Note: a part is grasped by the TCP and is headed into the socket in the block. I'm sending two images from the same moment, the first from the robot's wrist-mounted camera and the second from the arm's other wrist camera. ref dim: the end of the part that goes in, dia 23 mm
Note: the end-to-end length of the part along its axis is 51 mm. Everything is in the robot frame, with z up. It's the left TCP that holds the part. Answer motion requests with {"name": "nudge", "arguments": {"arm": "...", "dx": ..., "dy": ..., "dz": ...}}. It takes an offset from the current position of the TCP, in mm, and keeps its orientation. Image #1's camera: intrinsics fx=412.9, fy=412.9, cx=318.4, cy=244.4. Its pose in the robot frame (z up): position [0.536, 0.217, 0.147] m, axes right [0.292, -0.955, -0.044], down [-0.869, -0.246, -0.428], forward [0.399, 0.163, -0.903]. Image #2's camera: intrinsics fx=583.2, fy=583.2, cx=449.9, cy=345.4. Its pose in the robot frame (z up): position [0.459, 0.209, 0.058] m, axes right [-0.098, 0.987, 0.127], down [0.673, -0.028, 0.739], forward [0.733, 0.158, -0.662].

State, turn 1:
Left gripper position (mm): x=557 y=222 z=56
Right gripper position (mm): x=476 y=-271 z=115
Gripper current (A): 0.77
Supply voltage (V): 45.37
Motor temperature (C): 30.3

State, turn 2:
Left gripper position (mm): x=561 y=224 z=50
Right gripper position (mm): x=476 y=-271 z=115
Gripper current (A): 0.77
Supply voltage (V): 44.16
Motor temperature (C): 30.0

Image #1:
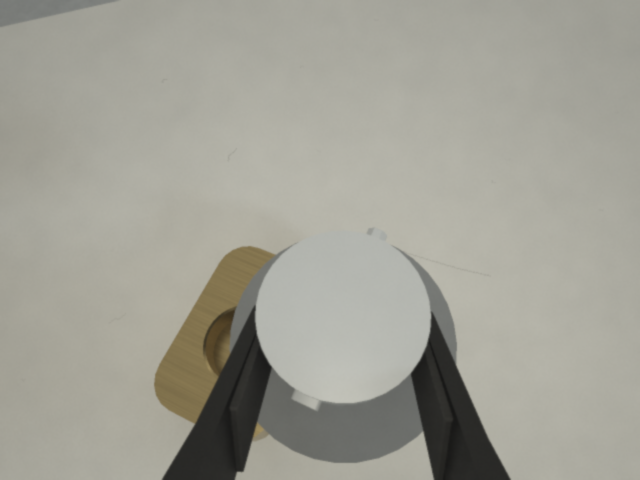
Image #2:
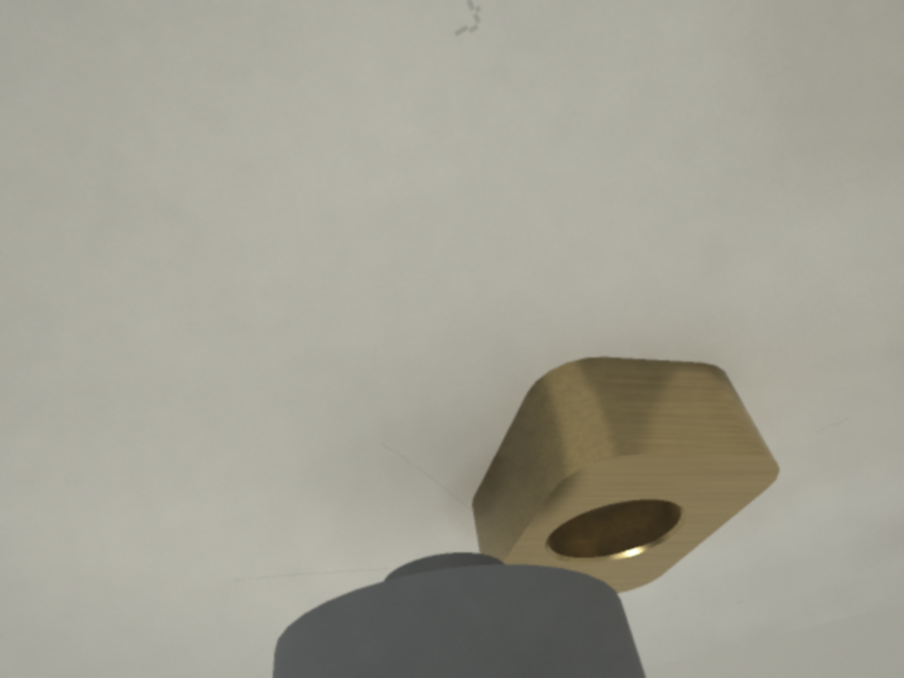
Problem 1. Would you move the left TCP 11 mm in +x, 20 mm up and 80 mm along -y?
{"name": "nudge", "arguments": {"arm": "left", "dx": 11, "dy": -80, "dz": 20}}
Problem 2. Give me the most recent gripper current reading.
0.77 A
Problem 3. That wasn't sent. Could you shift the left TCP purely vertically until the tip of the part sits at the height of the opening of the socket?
{"name": "nudge", "arguments": {"arm": "left", "dx": 0, "dy": 0, "dz": -3}}
